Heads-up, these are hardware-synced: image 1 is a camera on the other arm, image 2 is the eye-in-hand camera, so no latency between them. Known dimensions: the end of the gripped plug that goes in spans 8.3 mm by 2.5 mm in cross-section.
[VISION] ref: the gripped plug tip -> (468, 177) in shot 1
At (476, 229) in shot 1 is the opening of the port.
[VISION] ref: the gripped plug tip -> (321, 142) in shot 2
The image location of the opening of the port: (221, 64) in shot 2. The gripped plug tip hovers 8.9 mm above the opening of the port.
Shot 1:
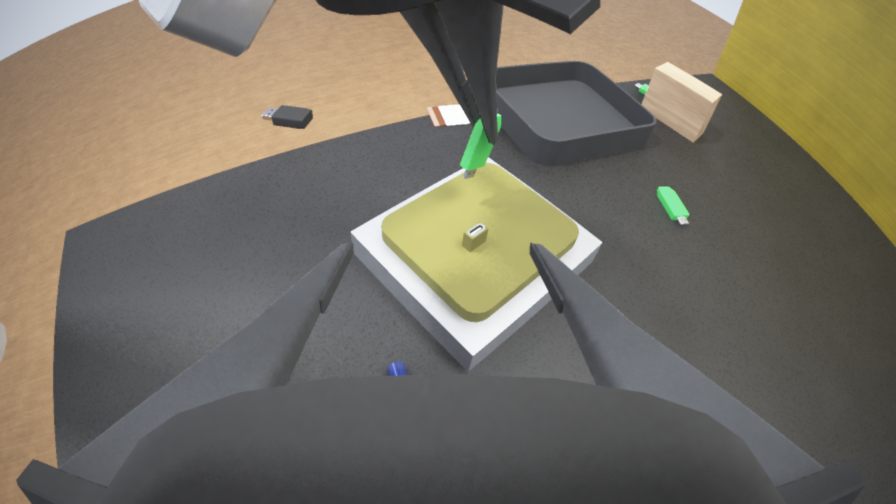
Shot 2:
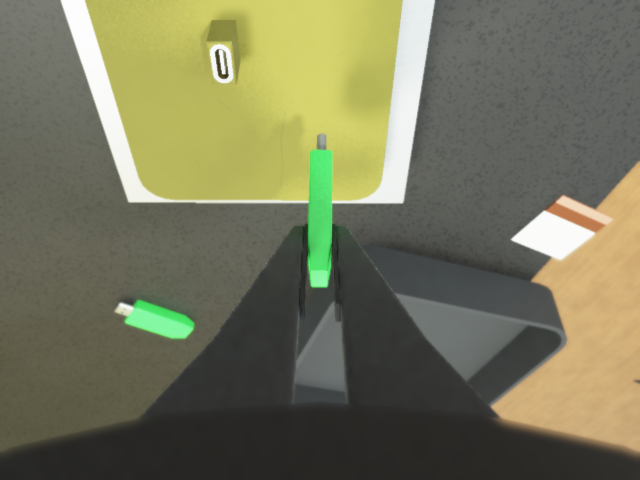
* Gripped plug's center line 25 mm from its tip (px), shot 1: (483, 136)
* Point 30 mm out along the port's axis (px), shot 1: (484, 186)
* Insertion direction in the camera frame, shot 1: [-0.07, 0.62, 0.78]
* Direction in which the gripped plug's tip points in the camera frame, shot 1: [-0.29, 0.73, 0.62]
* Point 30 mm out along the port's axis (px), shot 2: (206, 141)
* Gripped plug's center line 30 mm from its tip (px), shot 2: (319, 247)
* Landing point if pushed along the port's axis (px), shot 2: (321, 121)
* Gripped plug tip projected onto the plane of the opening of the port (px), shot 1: (466, 189)
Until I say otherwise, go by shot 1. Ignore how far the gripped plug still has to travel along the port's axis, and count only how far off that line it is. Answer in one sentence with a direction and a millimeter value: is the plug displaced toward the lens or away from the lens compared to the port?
It is displaced 29 mm away from the lens.
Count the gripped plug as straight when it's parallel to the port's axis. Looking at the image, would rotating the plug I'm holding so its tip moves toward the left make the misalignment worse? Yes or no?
Yes
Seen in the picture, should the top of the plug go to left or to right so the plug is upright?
left
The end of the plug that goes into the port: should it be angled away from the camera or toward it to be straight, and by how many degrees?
Away from the camera, 13°
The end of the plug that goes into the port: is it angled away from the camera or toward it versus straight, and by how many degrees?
Toward the camera, 13°
